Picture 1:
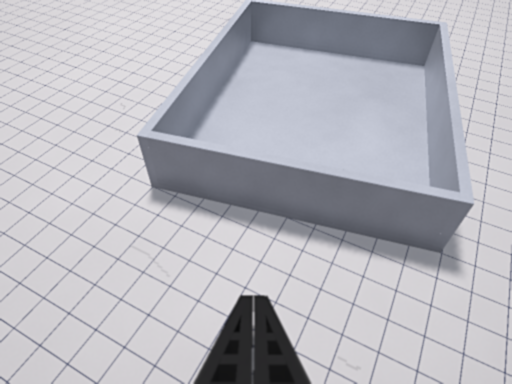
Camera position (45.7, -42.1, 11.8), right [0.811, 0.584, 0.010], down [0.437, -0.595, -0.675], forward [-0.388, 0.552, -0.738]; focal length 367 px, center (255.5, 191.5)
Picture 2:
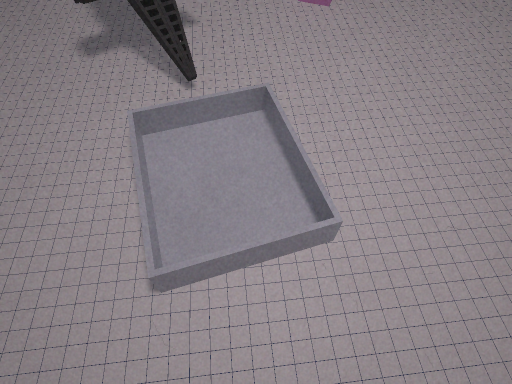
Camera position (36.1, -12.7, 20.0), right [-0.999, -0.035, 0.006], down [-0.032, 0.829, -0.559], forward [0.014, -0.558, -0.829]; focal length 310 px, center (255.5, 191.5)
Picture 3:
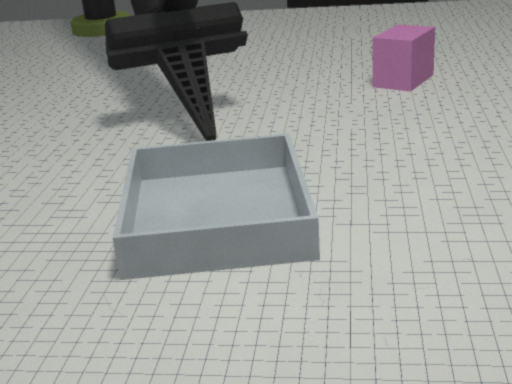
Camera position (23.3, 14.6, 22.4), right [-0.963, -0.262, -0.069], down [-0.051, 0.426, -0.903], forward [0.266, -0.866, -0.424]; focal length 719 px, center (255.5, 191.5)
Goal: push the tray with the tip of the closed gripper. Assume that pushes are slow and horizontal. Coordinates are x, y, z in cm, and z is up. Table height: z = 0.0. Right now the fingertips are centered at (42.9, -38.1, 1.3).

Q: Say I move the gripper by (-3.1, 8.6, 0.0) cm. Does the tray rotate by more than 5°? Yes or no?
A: No

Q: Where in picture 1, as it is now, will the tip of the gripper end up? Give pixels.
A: (308, 126)

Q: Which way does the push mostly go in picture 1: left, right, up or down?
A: up

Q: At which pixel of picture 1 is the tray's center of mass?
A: (317, 102)

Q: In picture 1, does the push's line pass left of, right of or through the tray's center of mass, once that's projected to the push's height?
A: Through it

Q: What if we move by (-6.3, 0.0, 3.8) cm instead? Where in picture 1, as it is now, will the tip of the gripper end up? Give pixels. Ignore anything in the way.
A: (79, 127)

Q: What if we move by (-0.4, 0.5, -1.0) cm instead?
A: (252, 303)

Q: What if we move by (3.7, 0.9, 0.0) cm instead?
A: (382, 358)

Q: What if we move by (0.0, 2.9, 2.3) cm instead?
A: (311, 197)

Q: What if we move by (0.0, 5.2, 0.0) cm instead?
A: (335, 200)
